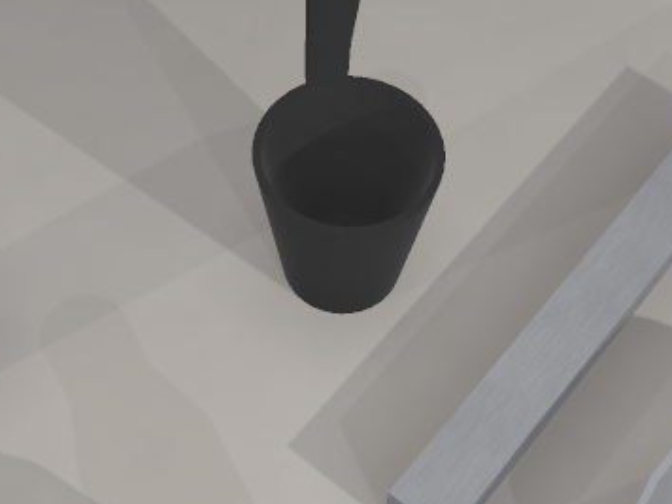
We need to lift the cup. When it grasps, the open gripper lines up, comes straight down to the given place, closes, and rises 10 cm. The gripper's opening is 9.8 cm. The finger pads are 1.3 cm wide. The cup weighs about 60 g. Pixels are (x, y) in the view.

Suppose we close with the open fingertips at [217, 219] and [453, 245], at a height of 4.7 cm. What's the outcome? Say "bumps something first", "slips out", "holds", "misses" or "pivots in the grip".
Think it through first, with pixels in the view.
Way in: clear.
The fingers overlap it by 3.9 cm from their tips.
Width at the pads: 6.7 cm
Once gripped, the pads press on it about 10° from head-on.
Weight: about 60 g
Center of mass: [344, 213], 1.4 cm horizontally from the middle of where it's gripped
The pads can hold that.
Answer: holds
